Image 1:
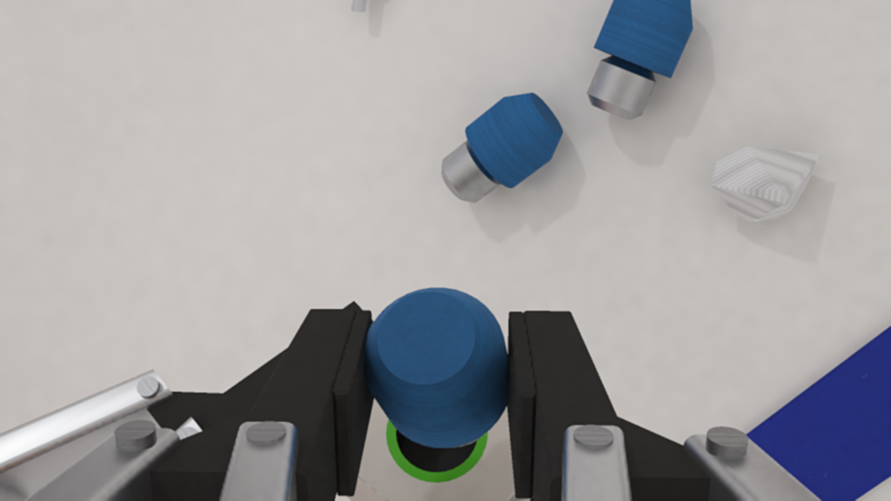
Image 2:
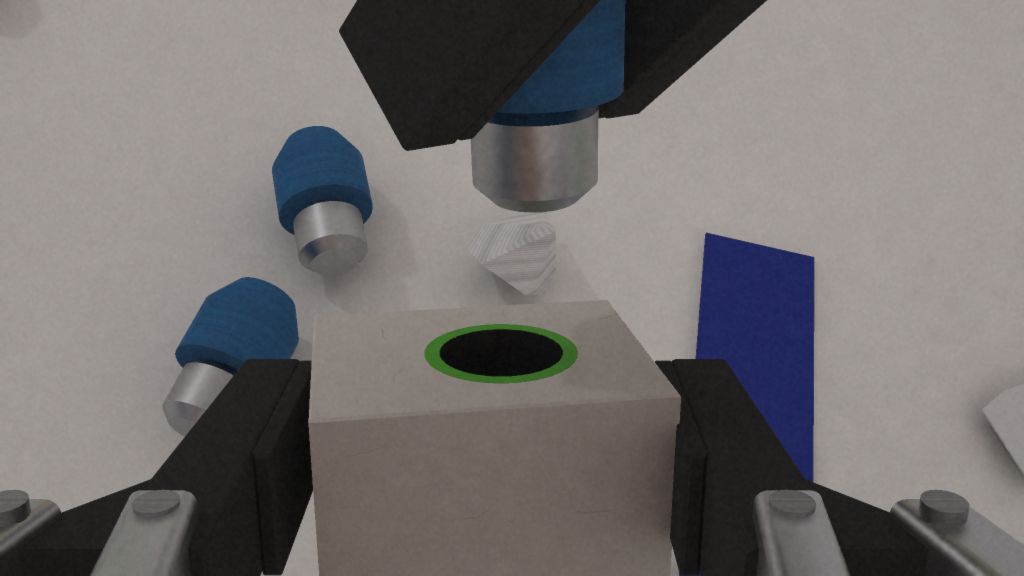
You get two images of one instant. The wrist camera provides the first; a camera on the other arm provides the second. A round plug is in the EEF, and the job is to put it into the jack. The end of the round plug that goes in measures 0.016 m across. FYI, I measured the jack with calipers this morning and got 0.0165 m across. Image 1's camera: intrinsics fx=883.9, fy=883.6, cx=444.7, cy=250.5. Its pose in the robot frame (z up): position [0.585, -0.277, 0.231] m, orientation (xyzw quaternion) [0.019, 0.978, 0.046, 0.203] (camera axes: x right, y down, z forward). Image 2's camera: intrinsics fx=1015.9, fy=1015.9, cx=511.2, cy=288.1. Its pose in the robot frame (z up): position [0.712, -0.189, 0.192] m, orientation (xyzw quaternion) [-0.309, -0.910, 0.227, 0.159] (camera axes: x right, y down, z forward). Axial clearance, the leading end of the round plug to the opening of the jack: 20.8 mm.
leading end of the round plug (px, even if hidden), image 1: (455, 406)
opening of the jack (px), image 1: (436, 431)
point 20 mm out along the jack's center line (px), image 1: (432, 396)
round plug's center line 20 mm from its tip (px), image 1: (440, 369)
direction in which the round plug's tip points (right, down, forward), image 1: [0.13, 0.45, 0.89]
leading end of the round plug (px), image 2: (535, 197)
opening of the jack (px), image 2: (501, 351)
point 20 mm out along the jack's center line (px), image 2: (500, 206)
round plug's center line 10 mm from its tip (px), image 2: (534, 121)
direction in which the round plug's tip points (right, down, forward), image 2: [0.03, 0.91, 0.42]
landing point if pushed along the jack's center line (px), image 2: (533, 347)
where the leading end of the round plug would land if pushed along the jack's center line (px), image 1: (458, 441)
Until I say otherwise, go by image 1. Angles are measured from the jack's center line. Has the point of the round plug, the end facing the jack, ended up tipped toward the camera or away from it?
Away from it
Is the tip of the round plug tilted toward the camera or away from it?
away
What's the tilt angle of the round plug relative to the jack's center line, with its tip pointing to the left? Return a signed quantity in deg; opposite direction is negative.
-6
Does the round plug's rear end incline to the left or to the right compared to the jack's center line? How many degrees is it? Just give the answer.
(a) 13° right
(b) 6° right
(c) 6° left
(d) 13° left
c
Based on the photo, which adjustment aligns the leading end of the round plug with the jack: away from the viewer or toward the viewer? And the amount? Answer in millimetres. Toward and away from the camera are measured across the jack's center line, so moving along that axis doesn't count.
2.5 mm away
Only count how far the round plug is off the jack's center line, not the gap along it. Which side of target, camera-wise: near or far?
Near.
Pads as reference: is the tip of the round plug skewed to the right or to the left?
right
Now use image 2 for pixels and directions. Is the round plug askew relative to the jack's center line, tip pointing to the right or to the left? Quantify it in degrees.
2° right
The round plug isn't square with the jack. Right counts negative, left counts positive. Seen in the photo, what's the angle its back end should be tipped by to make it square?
-2°
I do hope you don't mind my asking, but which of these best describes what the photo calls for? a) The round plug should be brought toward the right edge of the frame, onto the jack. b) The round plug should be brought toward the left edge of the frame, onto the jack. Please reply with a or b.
b
